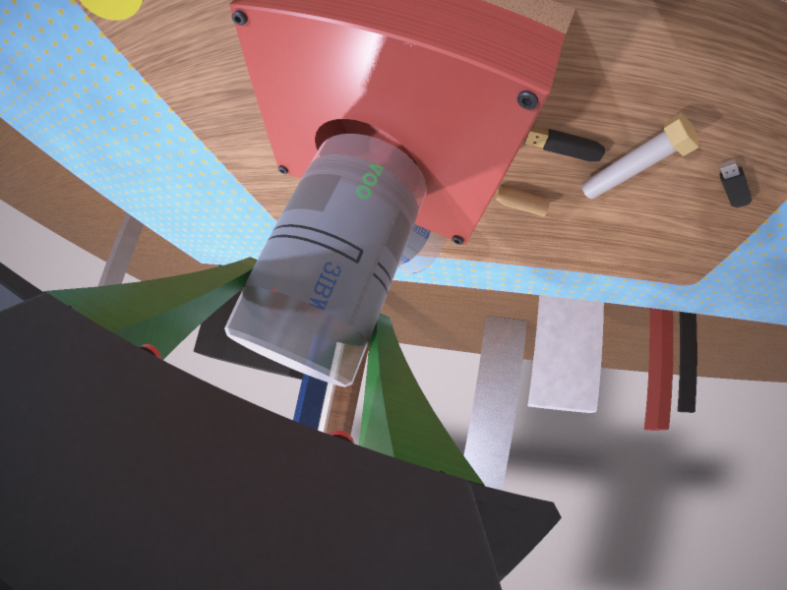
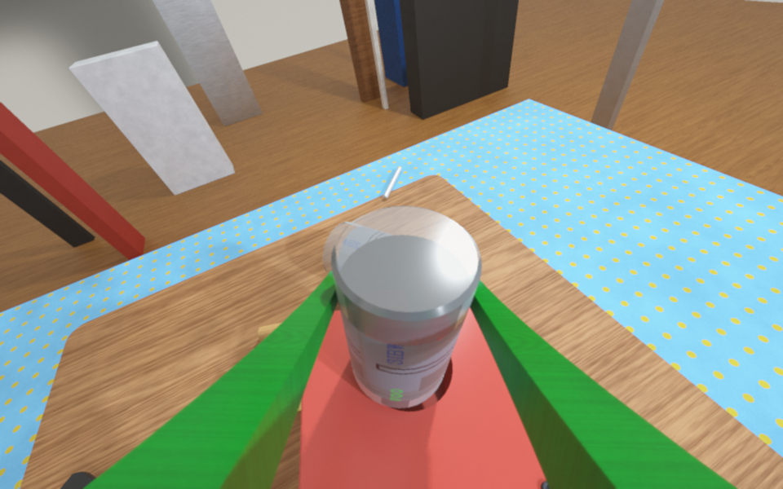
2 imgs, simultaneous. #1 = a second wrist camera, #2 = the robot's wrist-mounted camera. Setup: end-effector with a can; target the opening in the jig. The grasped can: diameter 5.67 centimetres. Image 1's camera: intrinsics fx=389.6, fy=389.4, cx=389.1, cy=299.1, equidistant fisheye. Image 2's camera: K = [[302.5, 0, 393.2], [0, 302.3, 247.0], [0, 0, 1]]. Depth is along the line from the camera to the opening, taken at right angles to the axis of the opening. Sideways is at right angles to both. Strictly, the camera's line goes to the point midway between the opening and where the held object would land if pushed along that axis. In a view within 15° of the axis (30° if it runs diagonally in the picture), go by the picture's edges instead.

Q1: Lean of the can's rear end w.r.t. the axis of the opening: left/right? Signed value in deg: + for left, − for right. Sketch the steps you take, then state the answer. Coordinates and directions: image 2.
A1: Leading end at [398, 358]
50 mm back along its center line: [401, 316]
If it were straight, that would be at [407, 313]
The difference has a component of 5.1 px left
At about 2.03 px/mm, that's 5.1 / 2.03 = 2.5 mm
Its rear end leans asin(2.5 / 50) = 3° that way, so its leading end points right
Answer: 3

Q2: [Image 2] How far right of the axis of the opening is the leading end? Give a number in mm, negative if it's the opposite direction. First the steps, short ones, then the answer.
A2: Leading end at [398, 358], opening at [406, 361]
Gap along the axis ≈ 4.2 mm
Pushed straight in, it lands at [398, 361]
Its miss has a component of 8.6 px left
Scale that way ≈ 1.61 px/mm
Offset = 8.6 / 1.61 = 5.3 mm
Answer: -5.3

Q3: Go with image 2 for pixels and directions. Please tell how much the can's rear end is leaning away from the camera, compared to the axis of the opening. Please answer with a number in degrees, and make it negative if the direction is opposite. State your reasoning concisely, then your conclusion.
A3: Leading end at [398, 358]
50 mm back along its center line: [401, 316]
If it were straight, that would be at [407, 313]
The difference has a component of 4.3 px towards the camera
At about 1.73 px/mm, that's 4.3 / 1.73 = 2.5 mm
Its rear end leans asin(2.5 / 50) = 3° that way, so its leading end points away from the camera
Answer: -3

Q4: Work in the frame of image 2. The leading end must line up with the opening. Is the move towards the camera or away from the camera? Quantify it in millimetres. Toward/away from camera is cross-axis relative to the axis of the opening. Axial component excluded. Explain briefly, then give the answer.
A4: Image 2: leading end at [398, 358], opening at [406, 361]
Image 1: leading end at [372, 172], opening at [365, 161]
Let g be the gap along the axis, d the offset away from image 2's camera, and s the offset to the right in image 2
s ≈ -5.3 mm
In image 2 it looks 0.2 mm out along the axis: 0.43 g + 0.9 d + 0.03 s = 0.2
In image 1 it looks 3.0 mm out along the axis: 0.84 g + 0.54 d - 0.06 s = 3.0
Solving: g = 4.2 mm, d = -1.6 mm
Answer: away, 1.6 mm
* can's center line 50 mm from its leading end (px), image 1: [331, 258]
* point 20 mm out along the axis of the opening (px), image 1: [347, 192]
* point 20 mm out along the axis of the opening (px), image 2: [410, 346]
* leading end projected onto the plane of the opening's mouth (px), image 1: [376, 166]

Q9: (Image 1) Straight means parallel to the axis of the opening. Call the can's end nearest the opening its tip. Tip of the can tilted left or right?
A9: Left
